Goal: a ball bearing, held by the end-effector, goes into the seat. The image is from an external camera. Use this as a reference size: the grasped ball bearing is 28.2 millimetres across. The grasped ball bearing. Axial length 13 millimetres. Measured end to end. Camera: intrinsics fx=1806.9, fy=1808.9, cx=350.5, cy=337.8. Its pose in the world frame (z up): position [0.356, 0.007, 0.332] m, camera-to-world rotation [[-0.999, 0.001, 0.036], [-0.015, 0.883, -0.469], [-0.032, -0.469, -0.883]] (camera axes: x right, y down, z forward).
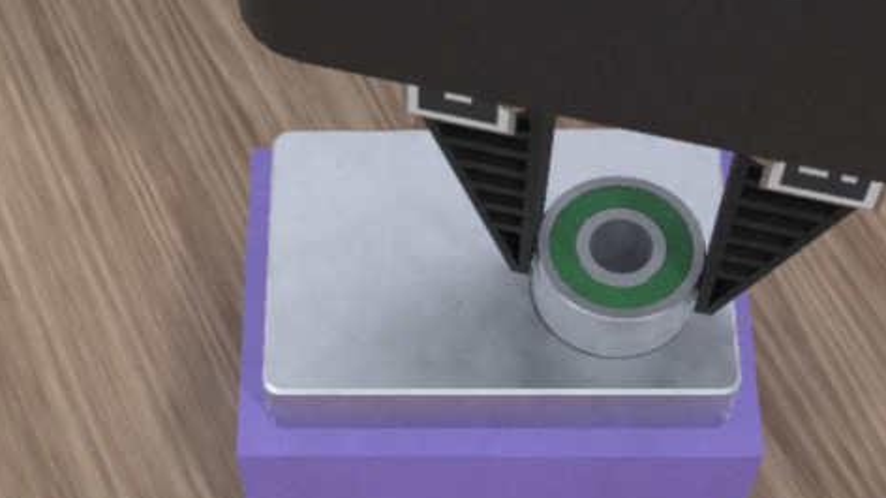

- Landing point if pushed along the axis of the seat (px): (613, 285)
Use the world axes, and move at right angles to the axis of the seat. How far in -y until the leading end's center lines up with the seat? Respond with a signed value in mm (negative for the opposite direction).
0.0
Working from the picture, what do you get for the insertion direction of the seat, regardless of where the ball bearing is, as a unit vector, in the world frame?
[0.00, 0.00, -1.00]
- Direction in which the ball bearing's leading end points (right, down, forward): [0.03, 0.47, 0.88]
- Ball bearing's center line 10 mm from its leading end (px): (619, 255)
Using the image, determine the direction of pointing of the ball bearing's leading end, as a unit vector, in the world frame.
[0.00, 0.00, -1.00]
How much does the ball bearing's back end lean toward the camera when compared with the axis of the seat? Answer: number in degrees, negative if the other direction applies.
0
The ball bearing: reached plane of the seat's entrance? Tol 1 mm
Yes
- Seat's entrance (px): (612, 285)
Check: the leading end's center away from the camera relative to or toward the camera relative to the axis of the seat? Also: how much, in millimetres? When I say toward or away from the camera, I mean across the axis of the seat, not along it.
Away, 0.1 mm
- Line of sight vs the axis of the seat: 30°
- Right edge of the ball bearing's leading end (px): (694, 300)
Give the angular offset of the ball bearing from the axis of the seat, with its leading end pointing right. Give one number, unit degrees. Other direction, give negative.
0
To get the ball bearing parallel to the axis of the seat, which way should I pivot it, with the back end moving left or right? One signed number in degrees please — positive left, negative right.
0
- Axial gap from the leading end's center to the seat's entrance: 0.2 mm
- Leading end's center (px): (613, 285)
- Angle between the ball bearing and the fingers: 0°
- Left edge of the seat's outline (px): (531, 270)
